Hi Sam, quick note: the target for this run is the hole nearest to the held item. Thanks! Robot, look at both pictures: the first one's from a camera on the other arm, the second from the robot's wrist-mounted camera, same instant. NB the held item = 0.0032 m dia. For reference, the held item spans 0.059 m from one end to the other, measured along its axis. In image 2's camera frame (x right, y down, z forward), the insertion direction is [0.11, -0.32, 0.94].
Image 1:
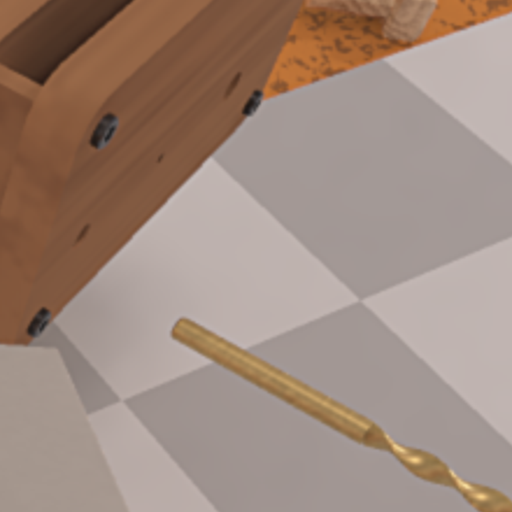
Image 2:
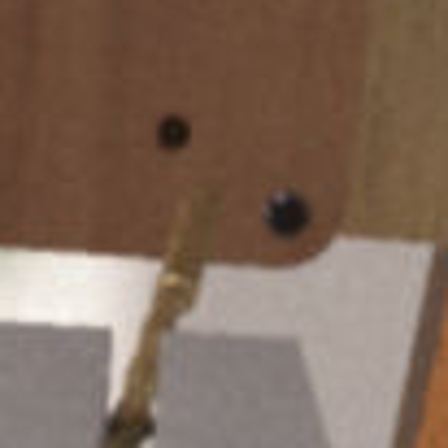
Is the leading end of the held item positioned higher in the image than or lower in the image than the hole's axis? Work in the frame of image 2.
Lower
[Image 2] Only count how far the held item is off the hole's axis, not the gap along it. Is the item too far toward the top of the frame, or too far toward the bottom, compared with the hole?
Too far toward the bottom
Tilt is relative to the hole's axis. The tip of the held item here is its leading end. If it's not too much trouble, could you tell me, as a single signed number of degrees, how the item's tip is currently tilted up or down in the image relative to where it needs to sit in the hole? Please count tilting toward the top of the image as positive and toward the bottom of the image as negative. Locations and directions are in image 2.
+4°
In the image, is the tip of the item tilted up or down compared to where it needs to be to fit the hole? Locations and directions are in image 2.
up
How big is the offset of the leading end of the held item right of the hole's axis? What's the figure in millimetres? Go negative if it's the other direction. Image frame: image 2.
2.7
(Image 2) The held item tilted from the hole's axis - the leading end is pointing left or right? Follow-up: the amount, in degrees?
Right, 5 degrees
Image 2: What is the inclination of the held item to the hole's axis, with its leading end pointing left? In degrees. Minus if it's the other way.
-5
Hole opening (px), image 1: (82, 236)
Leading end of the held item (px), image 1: (176, 326)
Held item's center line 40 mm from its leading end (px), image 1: (477, 494)
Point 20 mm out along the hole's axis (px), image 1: (216, 312)
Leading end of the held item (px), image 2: (204, 201)
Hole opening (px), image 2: (174, 134)
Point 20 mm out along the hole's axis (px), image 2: (174, 173)
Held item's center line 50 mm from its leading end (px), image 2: (136, 417)
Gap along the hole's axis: 16.9 mm
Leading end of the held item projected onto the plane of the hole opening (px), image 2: (201, 166)
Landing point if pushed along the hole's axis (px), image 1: (65, 262)
